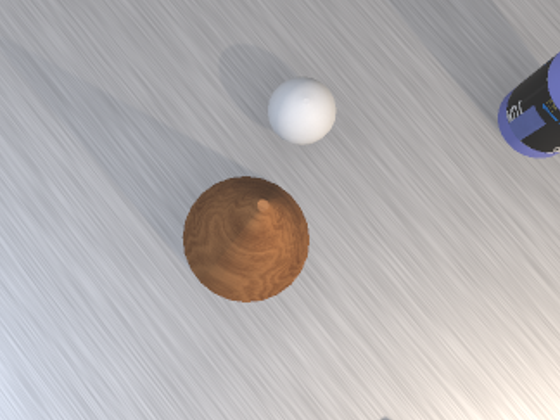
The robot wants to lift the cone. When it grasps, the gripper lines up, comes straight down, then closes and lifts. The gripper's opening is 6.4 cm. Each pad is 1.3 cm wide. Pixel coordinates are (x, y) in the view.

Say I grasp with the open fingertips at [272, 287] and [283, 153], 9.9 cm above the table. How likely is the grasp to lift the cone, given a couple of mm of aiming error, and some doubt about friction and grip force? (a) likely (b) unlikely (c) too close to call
c
